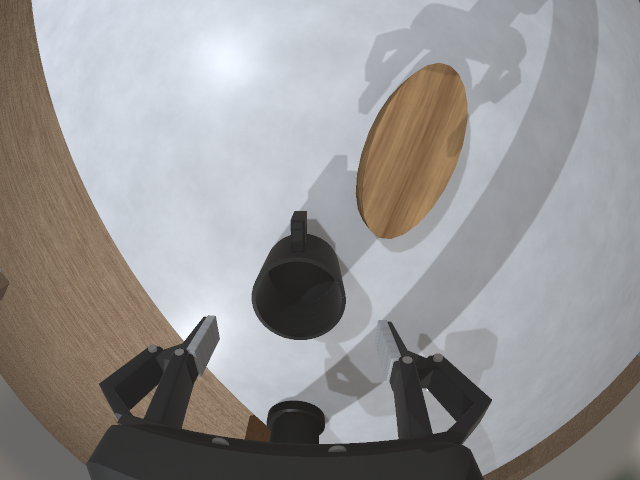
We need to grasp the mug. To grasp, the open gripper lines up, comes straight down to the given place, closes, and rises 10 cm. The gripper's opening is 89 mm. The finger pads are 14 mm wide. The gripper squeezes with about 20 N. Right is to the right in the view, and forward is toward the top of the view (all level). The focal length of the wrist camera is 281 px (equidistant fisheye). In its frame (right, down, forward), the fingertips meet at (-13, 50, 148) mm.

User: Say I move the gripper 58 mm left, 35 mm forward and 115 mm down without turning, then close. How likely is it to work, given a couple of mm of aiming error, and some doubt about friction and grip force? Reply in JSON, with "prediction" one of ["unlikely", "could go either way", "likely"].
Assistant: {"prediction": "unlikely"}
